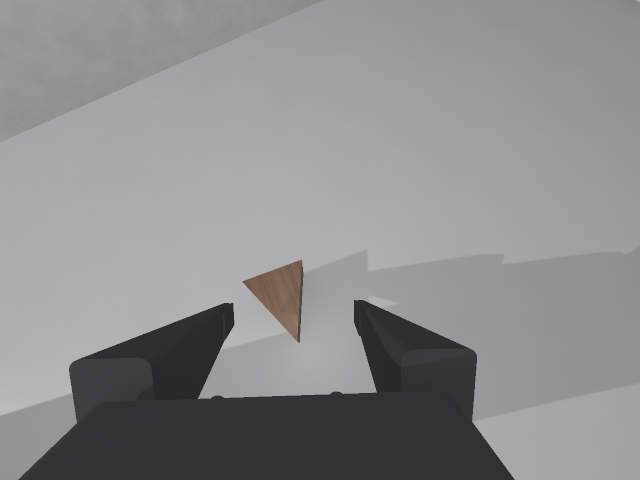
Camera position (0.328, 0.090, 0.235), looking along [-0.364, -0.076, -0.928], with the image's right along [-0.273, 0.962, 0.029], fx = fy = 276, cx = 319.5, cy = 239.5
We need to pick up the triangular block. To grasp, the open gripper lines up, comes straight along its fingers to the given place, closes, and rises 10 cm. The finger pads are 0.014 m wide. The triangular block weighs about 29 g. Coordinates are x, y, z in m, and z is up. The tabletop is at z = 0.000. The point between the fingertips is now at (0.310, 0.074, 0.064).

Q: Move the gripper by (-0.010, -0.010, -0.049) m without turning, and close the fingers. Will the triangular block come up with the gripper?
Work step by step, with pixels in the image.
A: Open fingertips: (242, 304) and (335, 302)
Their height above the table: 0.016 m
Way in: clear.
The fingers overlap it by 0.033 m from their tips.
Width at the pads: 0.030 m
Once gripped, the pads press on it about 25° from head-on.
Weight: about 29 g
Center of mass: (283, 297)
The pads can hold that.
Answer: Yes
